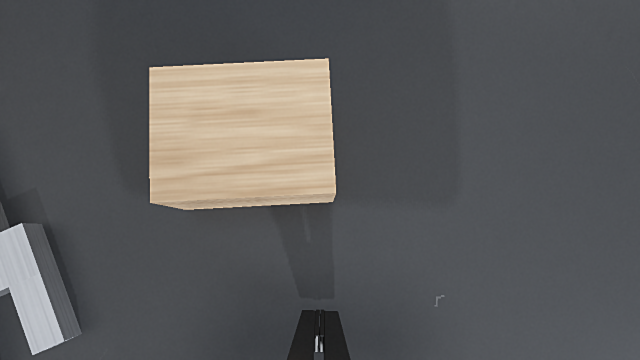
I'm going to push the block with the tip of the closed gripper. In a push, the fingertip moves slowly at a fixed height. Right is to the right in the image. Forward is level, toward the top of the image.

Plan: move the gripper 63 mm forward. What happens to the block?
It slides, and turns counterclockwise by about 20° (seen from above).
